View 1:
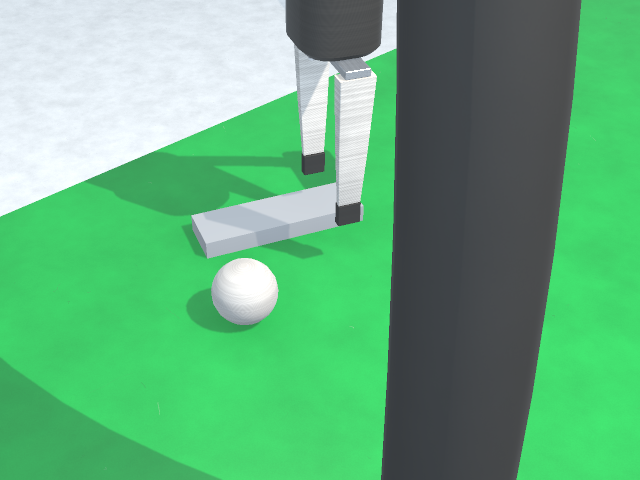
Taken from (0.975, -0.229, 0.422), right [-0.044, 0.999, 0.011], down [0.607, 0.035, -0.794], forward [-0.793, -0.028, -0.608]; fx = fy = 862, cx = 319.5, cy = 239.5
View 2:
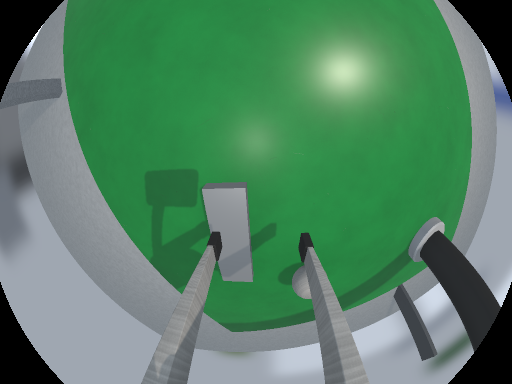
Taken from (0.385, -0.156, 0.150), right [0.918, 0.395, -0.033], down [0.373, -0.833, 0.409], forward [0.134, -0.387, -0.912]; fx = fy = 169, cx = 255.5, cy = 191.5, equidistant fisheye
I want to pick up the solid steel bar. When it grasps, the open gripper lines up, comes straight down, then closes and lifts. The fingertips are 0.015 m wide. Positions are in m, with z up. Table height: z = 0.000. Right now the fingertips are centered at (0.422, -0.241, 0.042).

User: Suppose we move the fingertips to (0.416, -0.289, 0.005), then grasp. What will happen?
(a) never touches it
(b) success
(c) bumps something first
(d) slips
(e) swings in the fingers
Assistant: b

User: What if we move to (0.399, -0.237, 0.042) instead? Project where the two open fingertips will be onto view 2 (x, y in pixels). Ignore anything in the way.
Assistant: (197, 226) and (278, 228)

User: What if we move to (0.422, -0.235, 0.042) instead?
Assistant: (223, 234) and (303, 235)

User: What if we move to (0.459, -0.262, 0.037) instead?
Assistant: (252, 263) and (317, 261)

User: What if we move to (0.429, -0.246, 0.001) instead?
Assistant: (234, 219) and (296, 220)
